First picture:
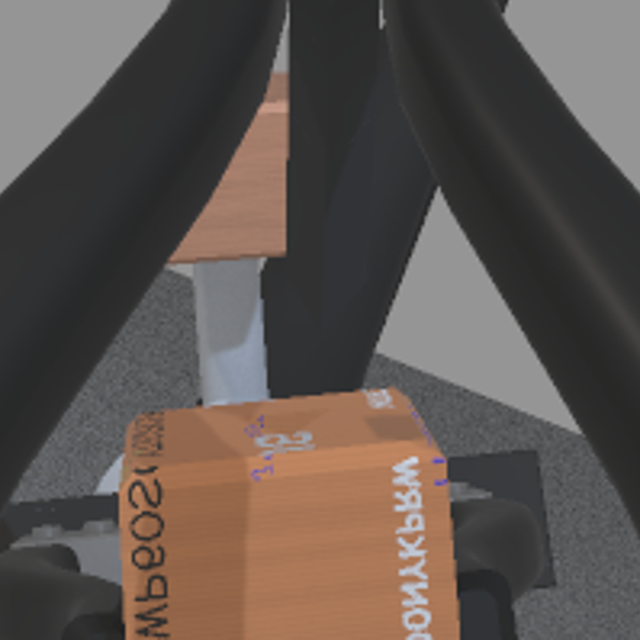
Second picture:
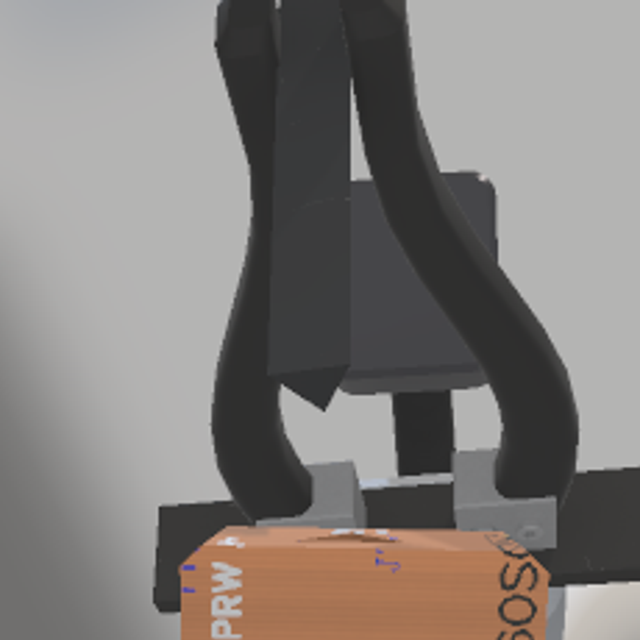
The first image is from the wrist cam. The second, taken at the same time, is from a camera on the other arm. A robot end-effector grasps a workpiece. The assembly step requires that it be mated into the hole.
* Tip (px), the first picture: (324, 295)
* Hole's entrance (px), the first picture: (285, 421)
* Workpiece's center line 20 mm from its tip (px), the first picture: (329, 125)
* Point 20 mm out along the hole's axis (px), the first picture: (271, 213)
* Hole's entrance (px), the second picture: (352, 538)
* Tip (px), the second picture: (314, 384)
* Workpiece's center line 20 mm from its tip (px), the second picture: (316, 217)
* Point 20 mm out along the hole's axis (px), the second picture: (357, 301)
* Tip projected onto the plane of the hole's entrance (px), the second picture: (312, 528)
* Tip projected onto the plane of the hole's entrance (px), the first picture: (335, 444)
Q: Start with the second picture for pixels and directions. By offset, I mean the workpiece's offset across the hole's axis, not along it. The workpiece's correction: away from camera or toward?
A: Toward the camera.
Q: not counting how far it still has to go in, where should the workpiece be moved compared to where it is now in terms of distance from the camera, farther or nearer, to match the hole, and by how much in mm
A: nearer, 9.4 mm
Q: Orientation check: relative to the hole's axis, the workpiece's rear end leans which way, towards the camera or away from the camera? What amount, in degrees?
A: 34.9° away
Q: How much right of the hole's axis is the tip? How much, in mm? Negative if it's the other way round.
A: -3.7
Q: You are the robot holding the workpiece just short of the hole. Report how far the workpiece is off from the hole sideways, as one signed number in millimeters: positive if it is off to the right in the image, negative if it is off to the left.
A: -3.7 mm
